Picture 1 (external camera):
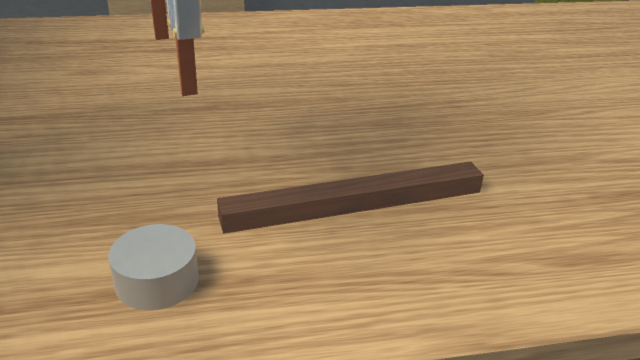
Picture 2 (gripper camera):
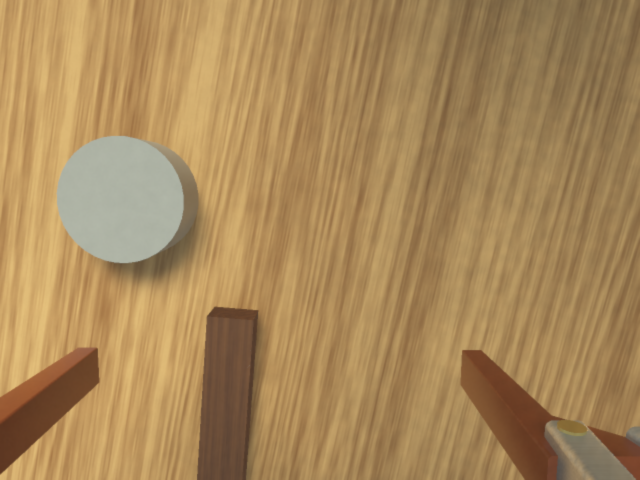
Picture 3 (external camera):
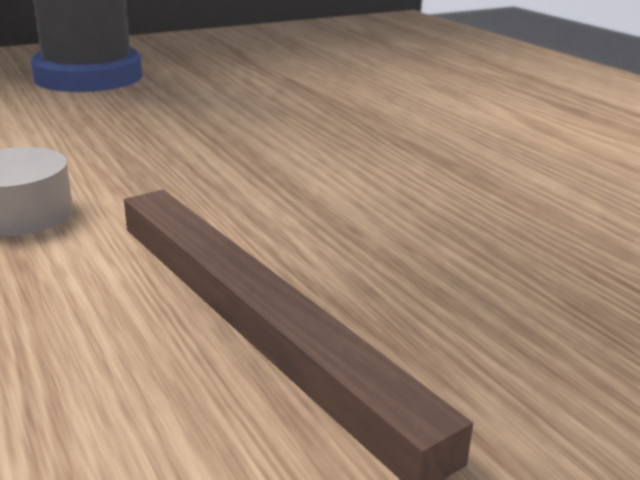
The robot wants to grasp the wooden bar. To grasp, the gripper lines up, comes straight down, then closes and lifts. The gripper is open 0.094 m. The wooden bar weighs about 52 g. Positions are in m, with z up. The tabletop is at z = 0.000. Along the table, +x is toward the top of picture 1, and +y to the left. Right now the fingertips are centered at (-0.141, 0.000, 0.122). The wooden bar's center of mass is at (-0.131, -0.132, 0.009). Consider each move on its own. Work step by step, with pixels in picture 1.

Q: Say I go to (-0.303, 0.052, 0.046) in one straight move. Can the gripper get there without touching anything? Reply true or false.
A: Path of the gripper's tip: (174, 63) to (30, 314)
Height above the table: 0.122 m to 0.046 m
Nothing is in the way.
Answer: true

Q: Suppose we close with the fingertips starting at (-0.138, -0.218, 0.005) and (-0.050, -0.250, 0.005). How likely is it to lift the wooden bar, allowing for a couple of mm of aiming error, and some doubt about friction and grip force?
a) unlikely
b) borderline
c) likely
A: Open fingertips: (462, 206) and (478, 151)
Their height above the table: 0.005 m
Way in: clear.
The fingers overlap it by 0.013 m from their tips.
They meet a corner or a slope.
That's too steep for friction to hold.
Answer: a

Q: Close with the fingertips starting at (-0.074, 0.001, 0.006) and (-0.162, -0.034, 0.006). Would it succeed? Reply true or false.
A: Open fingertips: (201, 156) and (228, 218)
Their height above the table: 0.006 m
Way in: a finger hits the wooden bar at (234, 204).
Answer: false

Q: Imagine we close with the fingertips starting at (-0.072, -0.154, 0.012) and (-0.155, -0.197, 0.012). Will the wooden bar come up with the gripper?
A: Open fingertips: (376, 154) and (440, 212)
Their height above the table: 0.012 m
Way in: clear.
The fingers overlap it by 0.006 m from their tips.
Width at the pads: 0.023 m
Once gripped, the pads press on it about 10° from head-on.
Weight: about 52 g
Center of mass: (355, 195), 0.048 m horizontally from the middle of where it's gripped
The pads can hold that.
Answer: Yes

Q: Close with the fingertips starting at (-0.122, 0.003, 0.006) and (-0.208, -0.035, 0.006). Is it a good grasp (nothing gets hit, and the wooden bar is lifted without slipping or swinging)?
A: Open fingertips: (189, 187) and (222, 258)
Their height above the table: 0.006 m
Way in: clear.
Between the pads: nothing. They close 0.005 m to the side of it.
Answer: No.

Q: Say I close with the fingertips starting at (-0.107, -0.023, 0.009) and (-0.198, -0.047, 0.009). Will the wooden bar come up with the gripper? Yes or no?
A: Open fingertips: (223, 175) and (240, 245)
Their height above the table: 0.009 m
Way in: clear.
The fingers overlap it by 0.009 m from their tips.
Width at the pads: 0.022 m
Once gripped, the pads press on it head-on.
Weight: about 52 g
Center of mass: (355, 195), 0.099 m horizontally from the middle of where it's gripped
The pads can hold that.
Answer: Yes
